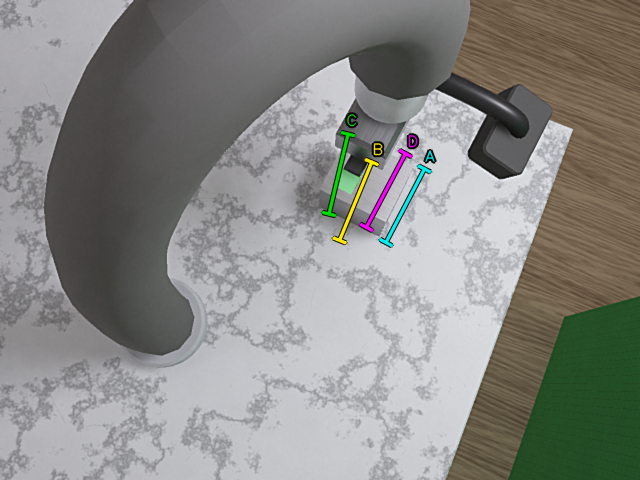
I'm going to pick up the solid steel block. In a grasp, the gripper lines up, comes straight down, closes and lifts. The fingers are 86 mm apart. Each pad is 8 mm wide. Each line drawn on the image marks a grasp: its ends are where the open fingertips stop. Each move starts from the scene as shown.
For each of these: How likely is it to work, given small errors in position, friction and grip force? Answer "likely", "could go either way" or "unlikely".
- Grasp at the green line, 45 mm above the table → unlikely
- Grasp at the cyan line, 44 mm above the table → unlikely
